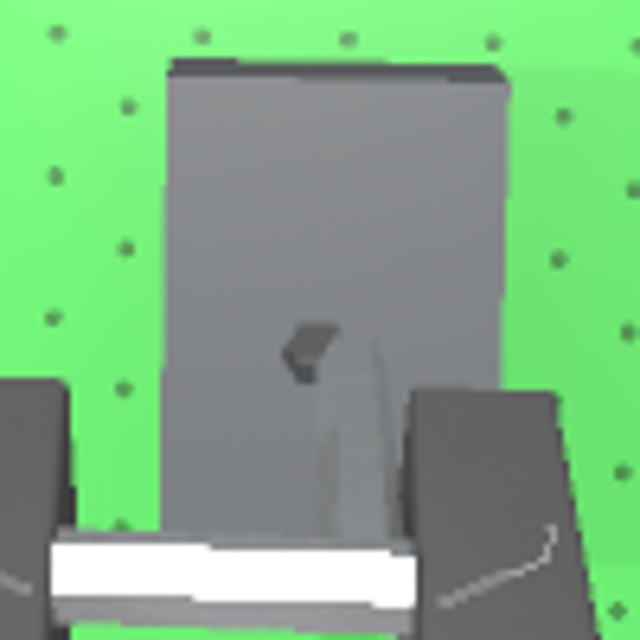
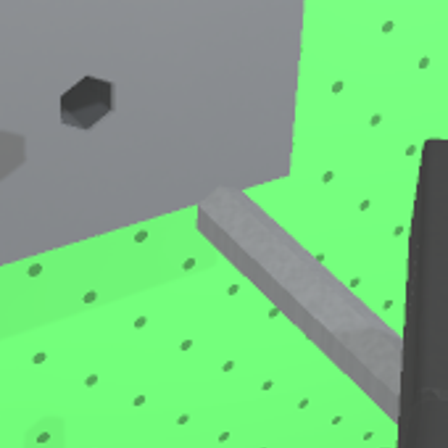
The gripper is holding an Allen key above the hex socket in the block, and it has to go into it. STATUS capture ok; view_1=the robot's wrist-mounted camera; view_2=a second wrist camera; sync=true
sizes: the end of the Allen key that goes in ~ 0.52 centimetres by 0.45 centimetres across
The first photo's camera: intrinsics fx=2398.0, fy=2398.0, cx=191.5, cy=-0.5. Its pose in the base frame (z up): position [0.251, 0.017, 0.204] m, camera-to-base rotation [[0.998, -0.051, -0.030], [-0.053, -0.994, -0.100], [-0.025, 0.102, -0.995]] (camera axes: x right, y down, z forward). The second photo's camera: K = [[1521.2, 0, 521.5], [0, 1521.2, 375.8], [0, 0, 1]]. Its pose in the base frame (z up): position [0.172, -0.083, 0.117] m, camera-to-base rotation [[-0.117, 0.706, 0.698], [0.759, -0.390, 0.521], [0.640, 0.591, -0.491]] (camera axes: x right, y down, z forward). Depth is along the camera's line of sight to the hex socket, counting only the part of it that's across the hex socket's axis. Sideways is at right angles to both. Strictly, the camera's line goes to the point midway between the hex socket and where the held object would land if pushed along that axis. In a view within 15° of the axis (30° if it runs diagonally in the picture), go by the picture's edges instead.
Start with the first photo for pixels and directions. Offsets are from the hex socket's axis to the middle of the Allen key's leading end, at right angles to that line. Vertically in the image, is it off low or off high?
High
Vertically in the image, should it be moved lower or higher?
Lower
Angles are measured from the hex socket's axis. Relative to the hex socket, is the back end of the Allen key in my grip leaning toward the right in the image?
No
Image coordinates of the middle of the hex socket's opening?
[317, 356]
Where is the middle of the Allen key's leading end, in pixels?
[352, 363]
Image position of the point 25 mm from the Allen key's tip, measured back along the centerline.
[357, 461]
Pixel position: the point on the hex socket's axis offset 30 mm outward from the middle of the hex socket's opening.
[329, 464]
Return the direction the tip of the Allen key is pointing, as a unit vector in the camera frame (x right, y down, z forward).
[0.05, -0.10, 0.99]
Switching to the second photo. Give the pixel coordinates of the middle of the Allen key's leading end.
[217, 208]
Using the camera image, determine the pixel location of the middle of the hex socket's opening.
[87, 104]
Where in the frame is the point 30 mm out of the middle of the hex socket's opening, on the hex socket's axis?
[276, 294]
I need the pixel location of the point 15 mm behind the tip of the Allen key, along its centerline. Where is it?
[317, 303]
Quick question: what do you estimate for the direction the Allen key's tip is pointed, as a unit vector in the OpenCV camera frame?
[-0.64, -0.57, 0.51]
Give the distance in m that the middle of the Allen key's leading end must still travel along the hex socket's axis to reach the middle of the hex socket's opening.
0.016 m
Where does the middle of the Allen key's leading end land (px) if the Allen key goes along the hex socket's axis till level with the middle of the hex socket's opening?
[123, 114]
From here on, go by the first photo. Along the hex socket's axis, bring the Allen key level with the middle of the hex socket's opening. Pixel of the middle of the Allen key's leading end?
[343, 314]
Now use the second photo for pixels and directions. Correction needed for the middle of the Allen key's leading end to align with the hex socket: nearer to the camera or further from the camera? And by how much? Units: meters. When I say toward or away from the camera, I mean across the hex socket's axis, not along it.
0.004 m nearer
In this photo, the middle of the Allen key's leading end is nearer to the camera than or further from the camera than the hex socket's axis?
further
